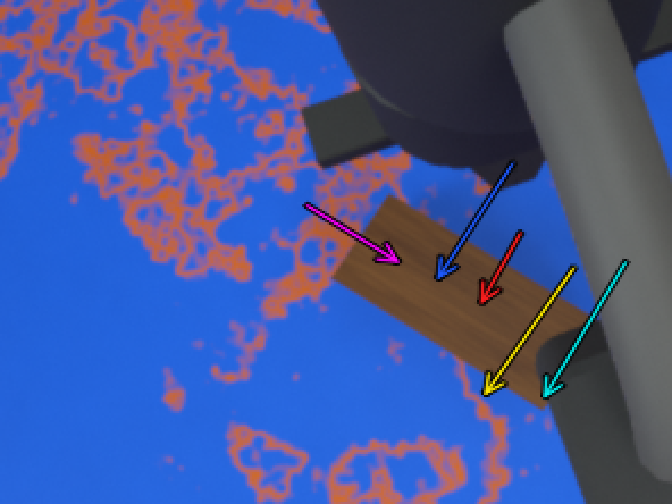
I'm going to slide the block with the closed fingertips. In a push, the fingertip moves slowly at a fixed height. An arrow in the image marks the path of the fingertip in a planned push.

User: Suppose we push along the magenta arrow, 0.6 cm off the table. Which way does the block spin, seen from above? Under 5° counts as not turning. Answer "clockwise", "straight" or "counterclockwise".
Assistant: straight
